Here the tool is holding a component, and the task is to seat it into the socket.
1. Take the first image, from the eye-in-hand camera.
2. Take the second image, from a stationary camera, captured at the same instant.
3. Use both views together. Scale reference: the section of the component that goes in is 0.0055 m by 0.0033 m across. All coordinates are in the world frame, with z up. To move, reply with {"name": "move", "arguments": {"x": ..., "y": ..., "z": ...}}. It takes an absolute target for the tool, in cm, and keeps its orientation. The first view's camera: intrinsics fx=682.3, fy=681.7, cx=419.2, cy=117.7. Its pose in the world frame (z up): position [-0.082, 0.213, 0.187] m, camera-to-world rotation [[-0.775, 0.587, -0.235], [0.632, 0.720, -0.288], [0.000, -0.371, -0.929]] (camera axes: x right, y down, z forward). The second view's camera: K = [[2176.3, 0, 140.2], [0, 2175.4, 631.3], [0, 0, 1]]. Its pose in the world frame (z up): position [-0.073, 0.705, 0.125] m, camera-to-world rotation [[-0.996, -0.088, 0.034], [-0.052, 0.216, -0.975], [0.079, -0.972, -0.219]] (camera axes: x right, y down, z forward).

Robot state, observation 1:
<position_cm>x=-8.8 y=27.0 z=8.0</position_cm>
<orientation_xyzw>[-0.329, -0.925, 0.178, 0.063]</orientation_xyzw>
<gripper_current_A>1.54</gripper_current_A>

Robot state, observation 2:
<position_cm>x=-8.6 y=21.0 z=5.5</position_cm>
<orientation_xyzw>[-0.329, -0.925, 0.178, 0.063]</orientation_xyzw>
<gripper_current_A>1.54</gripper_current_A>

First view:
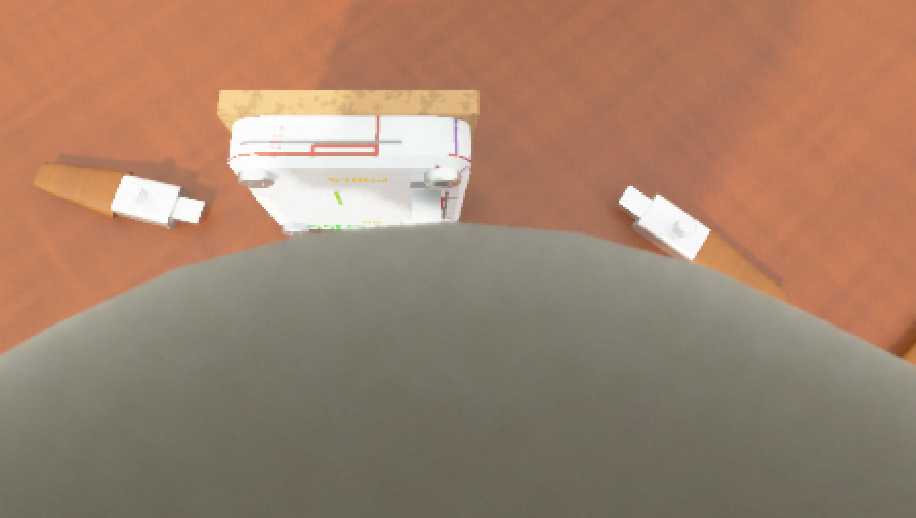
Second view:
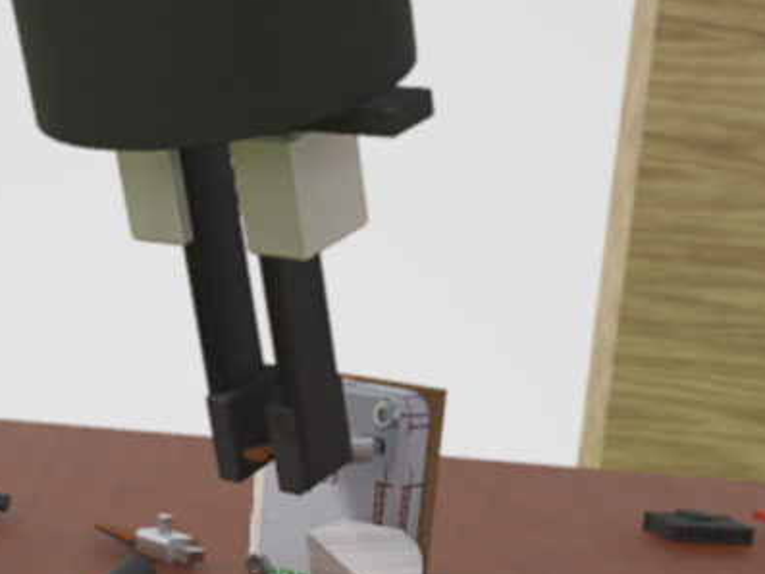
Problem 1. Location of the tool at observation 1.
x=-8.8 y=27.0 z=8.0
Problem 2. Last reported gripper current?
1.54 A
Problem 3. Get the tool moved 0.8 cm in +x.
{"name": "move", "arguments": {"x": -7.8, "y": 21.0, "z": 5.5}}
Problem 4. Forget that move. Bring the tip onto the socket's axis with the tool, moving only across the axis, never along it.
{"name": "move", "arguments": {"x": -8.6, "y": 21.0, "z": 5.5}}
